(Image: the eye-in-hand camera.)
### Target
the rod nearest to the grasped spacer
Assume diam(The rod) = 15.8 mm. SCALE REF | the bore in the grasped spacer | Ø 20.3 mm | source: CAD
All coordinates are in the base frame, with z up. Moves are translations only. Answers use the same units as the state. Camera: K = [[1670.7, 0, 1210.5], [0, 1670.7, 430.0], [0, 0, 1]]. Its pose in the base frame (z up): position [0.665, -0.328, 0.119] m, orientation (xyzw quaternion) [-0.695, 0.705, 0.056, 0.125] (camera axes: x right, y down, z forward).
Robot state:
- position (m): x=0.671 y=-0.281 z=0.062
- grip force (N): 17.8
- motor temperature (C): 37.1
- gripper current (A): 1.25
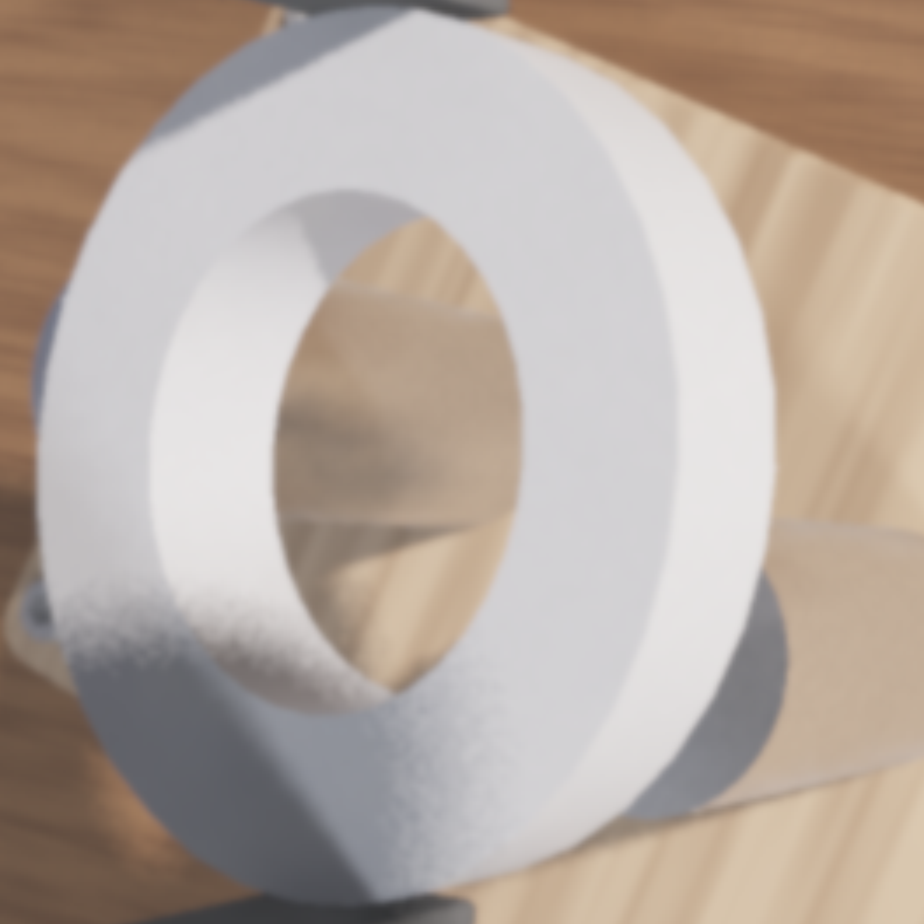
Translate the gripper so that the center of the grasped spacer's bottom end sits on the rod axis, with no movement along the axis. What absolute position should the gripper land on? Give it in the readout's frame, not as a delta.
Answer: x=0.662 y=-0.280 z=0.062
